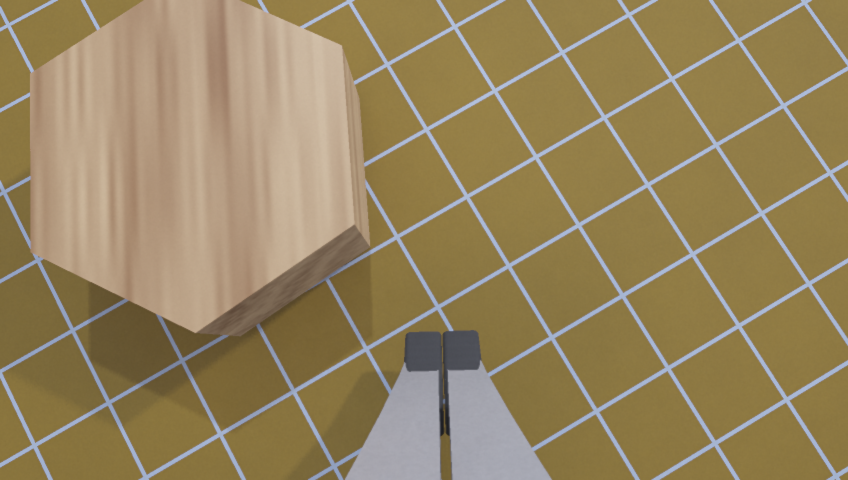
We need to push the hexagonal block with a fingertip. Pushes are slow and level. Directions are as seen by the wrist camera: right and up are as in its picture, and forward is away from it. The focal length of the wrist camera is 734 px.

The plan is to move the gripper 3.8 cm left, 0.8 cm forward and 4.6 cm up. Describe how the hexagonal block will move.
It slides, and turns counterclockwise by about 25° (seen from above).

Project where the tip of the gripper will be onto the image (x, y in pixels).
[268, 131]

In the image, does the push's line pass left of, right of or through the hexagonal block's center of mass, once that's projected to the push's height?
Right of it

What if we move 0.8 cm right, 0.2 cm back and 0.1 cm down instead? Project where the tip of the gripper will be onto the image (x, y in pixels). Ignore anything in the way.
[479, 351]
